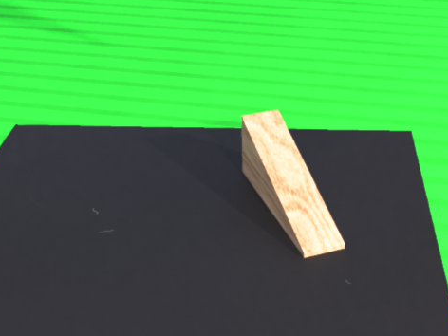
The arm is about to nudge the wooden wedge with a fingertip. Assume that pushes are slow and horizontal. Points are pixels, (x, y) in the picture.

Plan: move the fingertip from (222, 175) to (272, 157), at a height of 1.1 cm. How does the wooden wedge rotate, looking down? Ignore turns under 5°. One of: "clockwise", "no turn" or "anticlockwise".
clockwise
